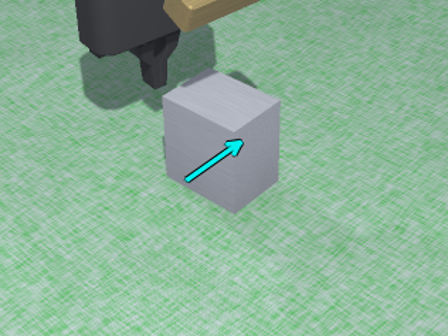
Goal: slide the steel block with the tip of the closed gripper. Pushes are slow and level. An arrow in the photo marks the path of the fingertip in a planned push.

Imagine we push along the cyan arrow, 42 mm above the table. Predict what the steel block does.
It slides, and turns counterclockwise by about 40° (seen from above).

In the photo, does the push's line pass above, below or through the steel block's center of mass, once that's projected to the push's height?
Below it

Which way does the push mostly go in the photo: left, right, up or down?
right

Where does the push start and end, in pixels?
From [187, 179] to [240, 142]
